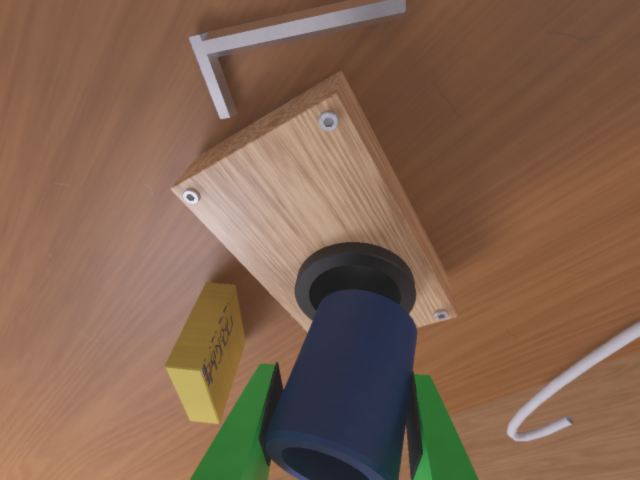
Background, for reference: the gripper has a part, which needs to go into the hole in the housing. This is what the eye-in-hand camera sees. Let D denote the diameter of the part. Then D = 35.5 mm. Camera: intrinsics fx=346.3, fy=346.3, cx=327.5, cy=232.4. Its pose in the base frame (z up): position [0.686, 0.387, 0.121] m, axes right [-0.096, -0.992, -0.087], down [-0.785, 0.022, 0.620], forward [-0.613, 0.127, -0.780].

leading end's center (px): (365, 325)
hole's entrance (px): (354, 298)
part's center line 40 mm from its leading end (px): (332, 446)
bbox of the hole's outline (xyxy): [309, 265, 400, 326]
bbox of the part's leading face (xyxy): [317, 289, 417, 356]
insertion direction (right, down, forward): [0.09, -0.62, 0.78]
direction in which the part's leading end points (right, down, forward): [0.30, -0.60, 0.74]
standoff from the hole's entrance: 15.0 mm
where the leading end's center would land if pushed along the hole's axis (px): (365, 293)
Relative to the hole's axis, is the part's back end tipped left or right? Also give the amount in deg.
left, 12 deg
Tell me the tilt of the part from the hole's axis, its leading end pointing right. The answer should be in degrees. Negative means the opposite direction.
12
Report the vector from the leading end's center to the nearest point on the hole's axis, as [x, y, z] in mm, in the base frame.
[-3.0, 4.5, 0.0]
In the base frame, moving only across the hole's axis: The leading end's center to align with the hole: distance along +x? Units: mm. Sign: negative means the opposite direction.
-3.0
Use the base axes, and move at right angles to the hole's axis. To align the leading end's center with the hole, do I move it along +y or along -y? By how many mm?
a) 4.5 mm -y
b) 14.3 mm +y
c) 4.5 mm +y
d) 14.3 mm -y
c
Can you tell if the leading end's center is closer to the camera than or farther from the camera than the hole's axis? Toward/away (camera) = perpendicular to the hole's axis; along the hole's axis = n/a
closer
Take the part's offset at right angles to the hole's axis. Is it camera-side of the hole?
Yes.
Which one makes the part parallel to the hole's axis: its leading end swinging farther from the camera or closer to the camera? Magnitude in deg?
0 deg
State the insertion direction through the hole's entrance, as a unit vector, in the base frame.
[0.00, 0.00, -1.00]
